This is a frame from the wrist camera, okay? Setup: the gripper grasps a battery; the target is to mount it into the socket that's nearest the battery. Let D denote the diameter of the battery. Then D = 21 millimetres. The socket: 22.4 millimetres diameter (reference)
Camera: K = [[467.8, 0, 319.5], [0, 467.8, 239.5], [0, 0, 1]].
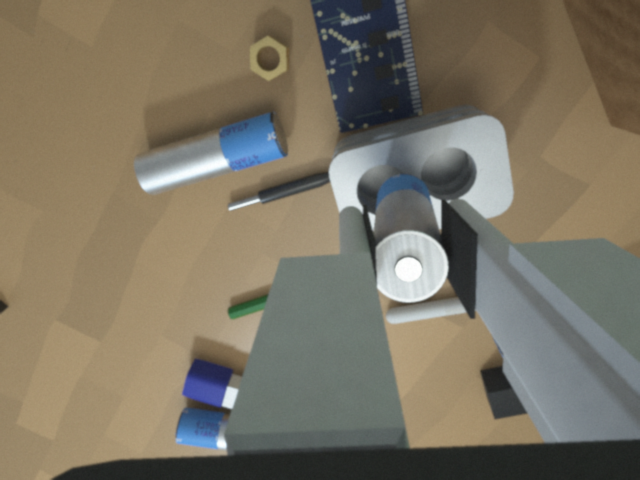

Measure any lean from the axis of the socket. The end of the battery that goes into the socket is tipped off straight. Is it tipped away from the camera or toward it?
away
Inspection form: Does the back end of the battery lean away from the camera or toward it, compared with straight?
The back end leans 3° toward the camera.
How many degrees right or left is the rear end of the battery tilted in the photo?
3° left.
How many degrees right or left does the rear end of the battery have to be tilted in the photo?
3° right.
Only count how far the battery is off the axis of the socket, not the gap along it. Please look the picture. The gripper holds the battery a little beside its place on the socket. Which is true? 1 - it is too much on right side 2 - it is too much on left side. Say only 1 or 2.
1
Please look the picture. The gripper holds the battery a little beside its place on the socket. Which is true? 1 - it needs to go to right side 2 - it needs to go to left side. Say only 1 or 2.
2
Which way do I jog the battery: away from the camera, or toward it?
toward
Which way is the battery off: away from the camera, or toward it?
away
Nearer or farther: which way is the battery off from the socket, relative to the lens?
Farther
